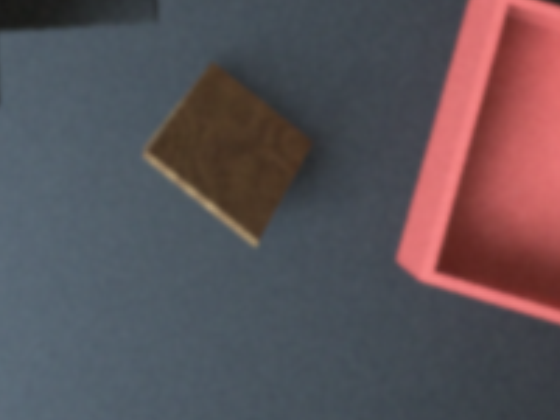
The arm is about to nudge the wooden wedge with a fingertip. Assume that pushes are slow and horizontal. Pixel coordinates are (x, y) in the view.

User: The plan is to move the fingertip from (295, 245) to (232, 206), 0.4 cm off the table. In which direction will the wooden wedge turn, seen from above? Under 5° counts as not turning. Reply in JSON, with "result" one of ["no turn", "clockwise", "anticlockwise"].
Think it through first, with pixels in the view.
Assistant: In the view, it goes mostly left.
The center of mass is at (220, 159).
The push's line passes below the center of mass.
Pushing left, below the center of mass, turns it clockwise.
Answer: {"result": "clockwise"}
